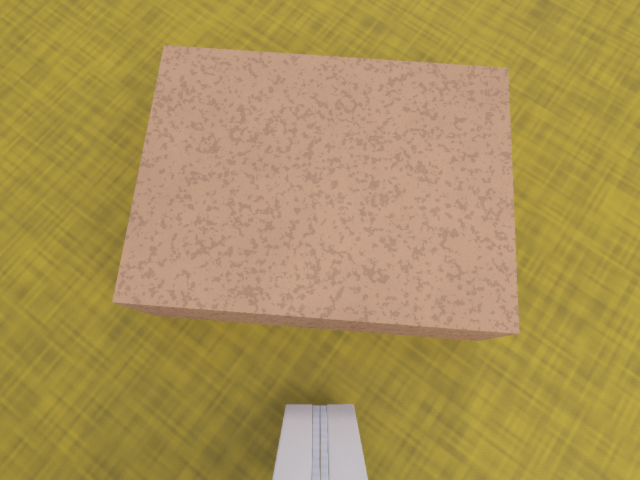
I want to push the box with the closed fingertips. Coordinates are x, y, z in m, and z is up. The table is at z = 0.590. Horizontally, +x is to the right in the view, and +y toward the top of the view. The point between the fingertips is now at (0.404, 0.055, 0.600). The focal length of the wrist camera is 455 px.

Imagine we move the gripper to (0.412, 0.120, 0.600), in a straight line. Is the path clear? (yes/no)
no
